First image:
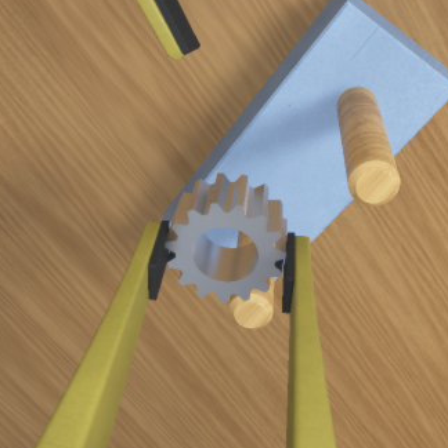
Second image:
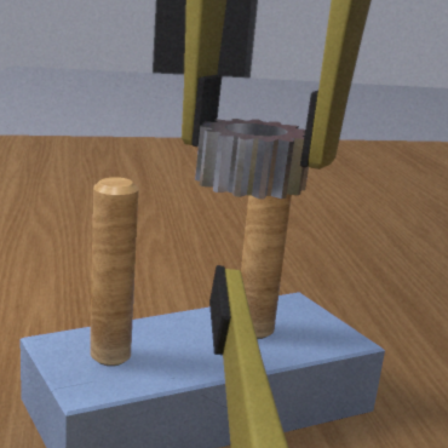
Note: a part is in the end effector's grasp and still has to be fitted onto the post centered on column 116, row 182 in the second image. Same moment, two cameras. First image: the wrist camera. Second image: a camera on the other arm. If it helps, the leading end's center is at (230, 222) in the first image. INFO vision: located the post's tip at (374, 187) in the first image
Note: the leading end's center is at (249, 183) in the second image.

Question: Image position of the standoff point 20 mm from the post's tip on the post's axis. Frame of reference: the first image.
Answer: (384, 233)
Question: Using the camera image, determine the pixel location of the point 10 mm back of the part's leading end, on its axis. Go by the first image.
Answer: (226, 246)
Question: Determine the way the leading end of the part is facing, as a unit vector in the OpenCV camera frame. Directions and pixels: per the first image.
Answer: [0.09, -0.54, 0.84]
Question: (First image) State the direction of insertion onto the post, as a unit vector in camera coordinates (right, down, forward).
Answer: [0.09, -0.51, 0.85]
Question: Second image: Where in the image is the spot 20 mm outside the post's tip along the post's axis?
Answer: (118, 104)
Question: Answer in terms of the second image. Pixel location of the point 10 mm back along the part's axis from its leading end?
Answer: (254, 142)
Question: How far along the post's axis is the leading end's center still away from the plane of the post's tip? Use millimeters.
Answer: 3 mm
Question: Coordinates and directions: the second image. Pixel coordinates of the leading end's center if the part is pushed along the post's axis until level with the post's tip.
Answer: (248, 196)
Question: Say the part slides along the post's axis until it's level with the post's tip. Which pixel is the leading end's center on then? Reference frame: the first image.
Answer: (231, 214)
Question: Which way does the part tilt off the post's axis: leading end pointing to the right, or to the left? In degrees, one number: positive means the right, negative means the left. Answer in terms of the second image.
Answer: -1
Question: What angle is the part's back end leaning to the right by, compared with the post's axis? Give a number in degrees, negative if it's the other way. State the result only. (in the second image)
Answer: 1
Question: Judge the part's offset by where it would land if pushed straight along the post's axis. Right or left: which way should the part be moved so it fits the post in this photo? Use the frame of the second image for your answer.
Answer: left
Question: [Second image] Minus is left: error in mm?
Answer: 33 mm
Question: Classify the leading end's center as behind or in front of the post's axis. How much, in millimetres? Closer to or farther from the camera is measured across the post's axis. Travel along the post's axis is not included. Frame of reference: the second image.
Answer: in front, 6 mm
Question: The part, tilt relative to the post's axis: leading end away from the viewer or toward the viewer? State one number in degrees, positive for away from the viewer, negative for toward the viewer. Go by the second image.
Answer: -1
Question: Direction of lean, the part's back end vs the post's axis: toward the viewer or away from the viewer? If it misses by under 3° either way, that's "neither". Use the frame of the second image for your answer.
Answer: neither
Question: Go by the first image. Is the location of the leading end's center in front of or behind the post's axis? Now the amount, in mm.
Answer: behind, 7 mm
